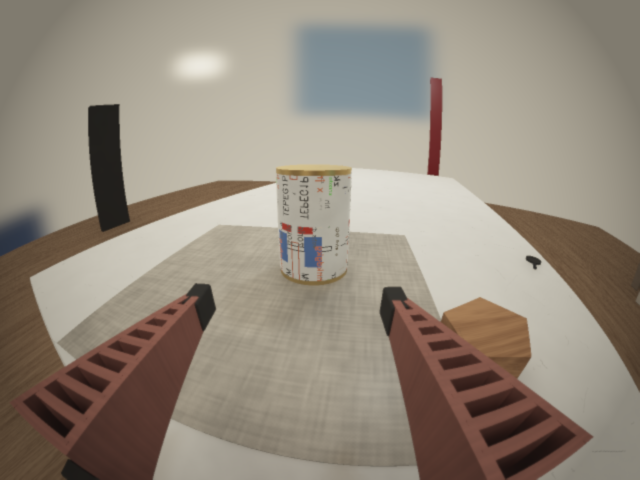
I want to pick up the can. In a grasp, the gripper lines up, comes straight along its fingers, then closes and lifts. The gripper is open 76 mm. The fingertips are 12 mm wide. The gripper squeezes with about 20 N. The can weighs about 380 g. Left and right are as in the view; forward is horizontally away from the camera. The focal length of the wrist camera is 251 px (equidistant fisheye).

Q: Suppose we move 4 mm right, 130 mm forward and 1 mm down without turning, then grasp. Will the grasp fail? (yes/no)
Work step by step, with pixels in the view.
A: Open fingertips: (271, 218) and (354, 219)
Their height above the table: 65 mm
Way in: clear.
The fingers overlap it by 10 mm from their tips.
They meet a corner or a slope.
That's too steep for friction to hold.
Answer: yes
